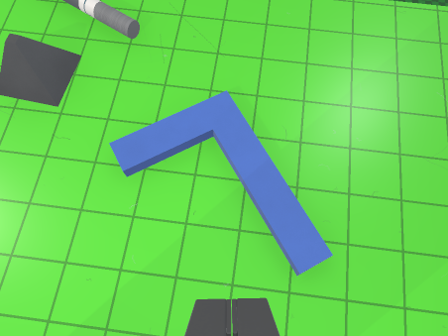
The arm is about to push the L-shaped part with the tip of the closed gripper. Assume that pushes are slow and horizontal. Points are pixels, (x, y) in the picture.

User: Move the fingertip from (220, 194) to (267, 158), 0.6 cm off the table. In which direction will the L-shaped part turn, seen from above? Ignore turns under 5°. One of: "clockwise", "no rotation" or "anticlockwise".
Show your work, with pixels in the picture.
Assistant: In the picture, it goes mostly right.
The center of mass is at (226, 164).
The push's line passes below the center of mass.
Pushing right, below the center of mass, turns it counterclockwise.
Answer: anticlockwise
